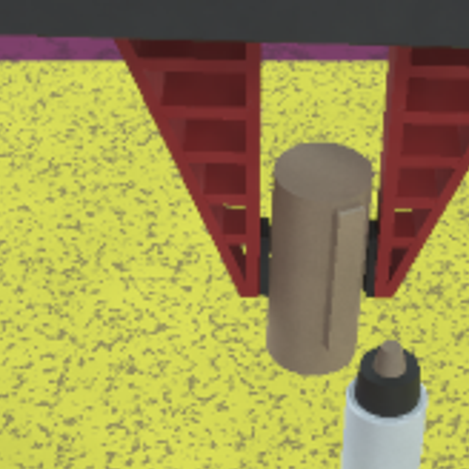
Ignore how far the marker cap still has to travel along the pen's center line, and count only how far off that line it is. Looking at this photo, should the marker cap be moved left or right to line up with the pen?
It should be moved right.
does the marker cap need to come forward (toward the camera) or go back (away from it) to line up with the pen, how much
back, 3.9 mm
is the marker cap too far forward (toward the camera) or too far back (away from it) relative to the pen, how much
too far forward, 3.9 mm
